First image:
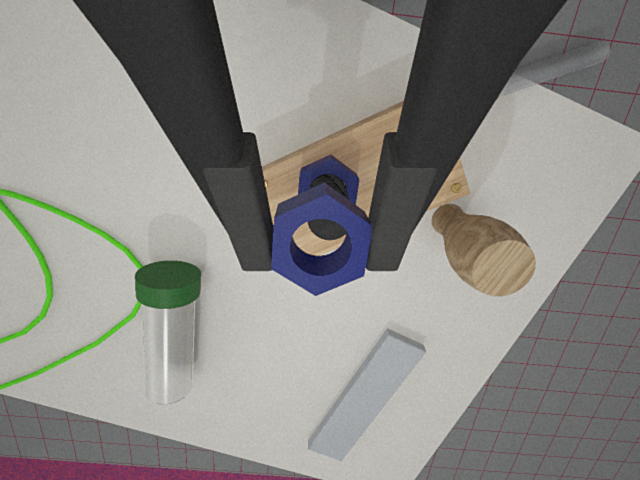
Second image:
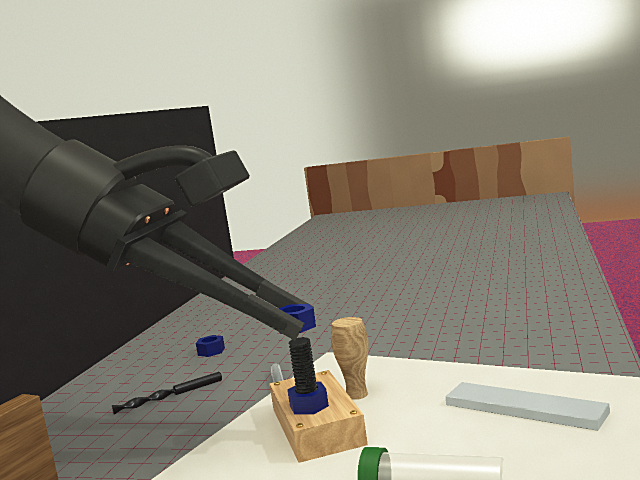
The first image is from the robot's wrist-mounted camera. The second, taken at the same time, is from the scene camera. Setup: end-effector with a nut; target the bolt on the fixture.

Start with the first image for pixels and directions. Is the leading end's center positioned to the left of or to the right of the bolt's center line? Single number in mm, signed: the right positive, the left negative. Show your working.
Leading end at (319, 230), bolt at (330, 219)
Gap along the axis ≈ 10.9 mm
Pushed straight on, it lands at (319, 219)
Its miss has a component of 10.9 px to the left
Scale that way ≈ 3.01 px/mm
Offset = 10.9 / 3.01 = 3.6 mm
Final answer: -3.6
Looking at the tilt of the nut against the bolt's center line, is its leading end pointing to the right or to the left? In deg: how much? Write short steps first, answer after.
Leading end at (319, 230)
10 mm back along its center line: (320, 243)
If it were straight, that would be at (319, 242)
The difference has a component of 1.3 px to the right
At about 3.63 px/mm, that's 1.3 / 3.63 = 0.4 mm
Its rear end leans asin(0.4 / 10) = 2° that way, so its leading end points to the left
Final answer: Left, 2°
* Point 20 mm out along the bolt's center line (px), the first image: (332, 241)
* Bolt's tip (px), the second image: (299, 340)
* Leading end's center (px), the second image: (296, 327)
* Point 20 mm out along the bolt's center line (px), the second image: (295, 313)
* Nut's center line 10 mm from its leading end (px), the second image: (294, 314)
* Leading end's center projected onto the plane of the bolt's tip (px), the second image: (298, 342)
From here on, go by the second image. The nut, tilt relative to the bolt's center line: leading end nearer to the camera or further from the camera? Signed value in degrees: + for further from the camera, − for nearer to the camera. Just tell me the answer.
-2
